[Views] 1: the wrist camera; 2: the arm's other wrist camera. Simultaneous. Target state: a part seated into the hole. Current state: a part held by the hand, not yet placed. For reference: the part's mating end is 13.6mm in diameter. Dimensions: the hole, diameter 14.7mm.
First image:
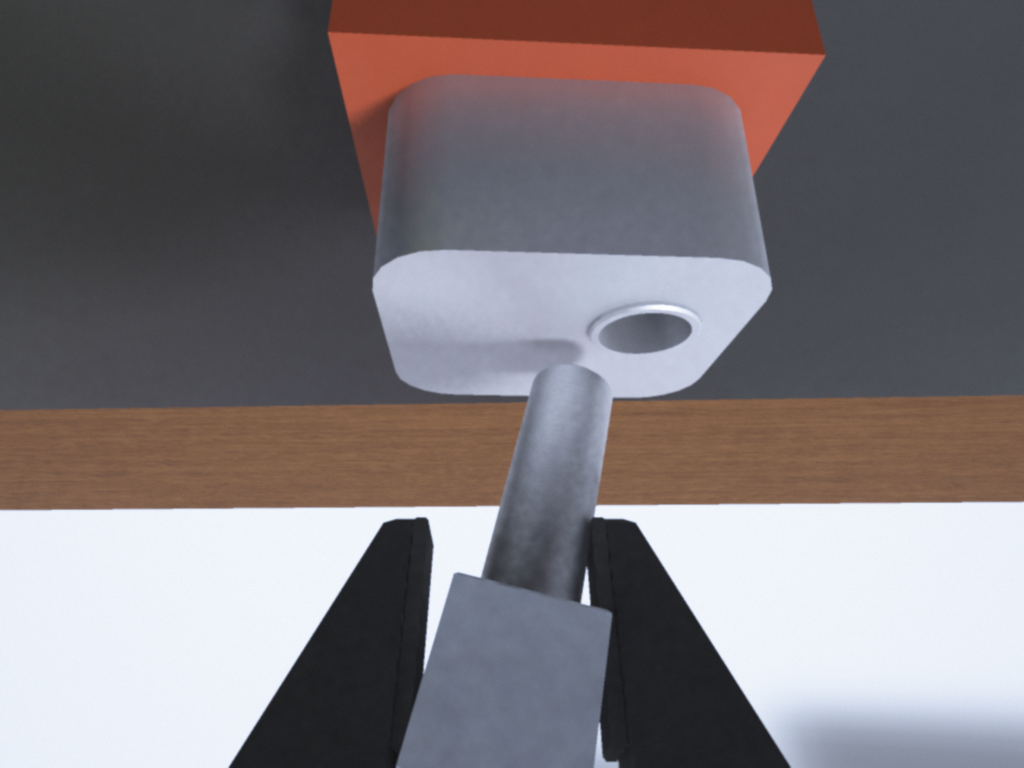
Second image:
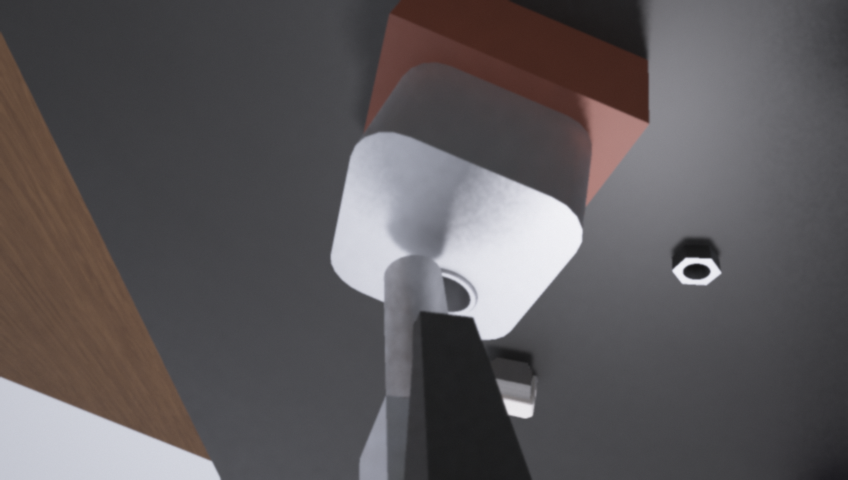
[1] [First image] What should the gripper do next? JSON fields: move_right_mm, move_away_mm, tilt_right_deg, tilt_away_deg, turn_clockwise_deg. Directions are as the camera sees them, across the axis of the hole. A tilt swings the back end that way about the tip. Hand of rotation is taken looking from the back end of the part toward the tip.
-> {"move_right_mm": 12.0, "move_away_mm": -7.0, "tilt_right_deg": 9, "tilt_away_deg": 21, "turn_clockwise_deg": 0}
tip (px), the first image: [573, 384]
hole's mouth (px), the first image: [644, 334]
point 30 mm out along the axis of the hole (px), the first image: [661, 524]
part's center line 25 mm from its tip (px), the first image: [546, 512]
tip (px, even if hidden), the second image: [412, 272]
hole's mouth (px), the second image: [442, 294]
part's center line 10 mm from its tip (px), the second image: [415, 302]
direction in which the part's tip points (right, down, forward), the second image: [-0.08, -0.61, 0.78]
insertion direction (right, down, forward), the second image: [0.29, -0.69, 0.66]
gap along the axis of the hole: 5.0 mm
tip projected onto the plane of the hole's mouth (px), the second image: [419, 256]
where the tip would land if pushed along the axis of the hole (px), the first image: [572, 357]
